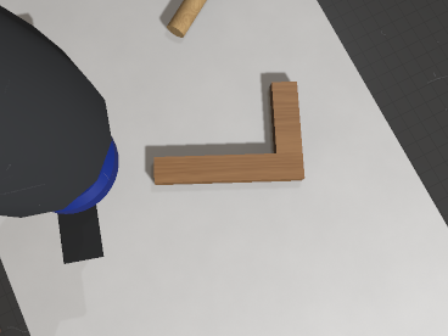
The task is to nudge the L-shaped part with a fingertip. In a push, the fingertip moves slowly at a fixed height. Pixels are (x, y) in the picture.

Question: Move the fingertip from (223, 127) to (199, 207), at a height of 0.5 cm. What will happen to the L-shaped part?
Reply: It slides, and turns counterclockwise by about 35° (seen from above).
